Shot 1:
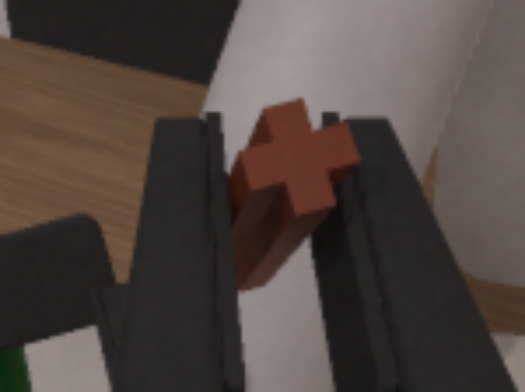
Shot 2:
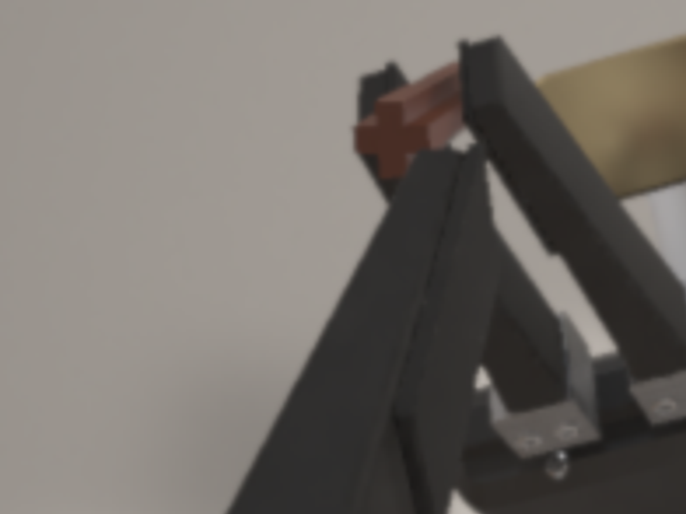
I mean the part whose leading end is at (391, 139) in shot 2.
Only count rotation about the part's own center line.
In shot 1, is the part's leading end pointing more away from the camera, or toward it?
away
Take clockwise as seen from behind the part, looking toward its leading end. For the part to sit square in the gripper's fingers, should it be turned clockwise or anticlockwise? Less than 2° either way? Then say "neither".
clockwise
